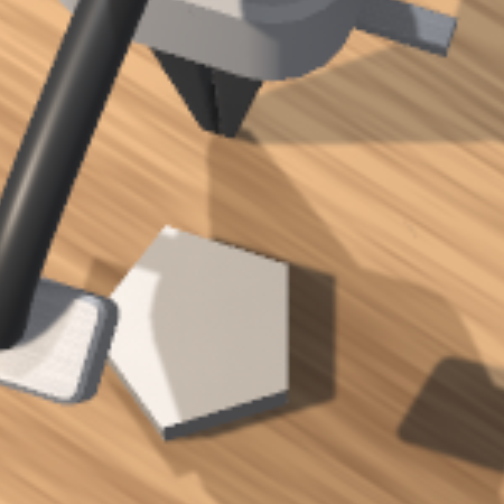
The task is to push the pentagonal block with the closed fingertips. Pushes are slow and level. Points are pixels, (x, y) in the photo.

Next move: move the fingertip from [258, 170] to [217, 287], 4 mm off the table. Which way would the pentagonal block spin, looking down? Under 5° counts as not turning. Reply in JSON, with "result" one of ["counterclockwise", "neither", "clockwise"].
{"result": "neither"}
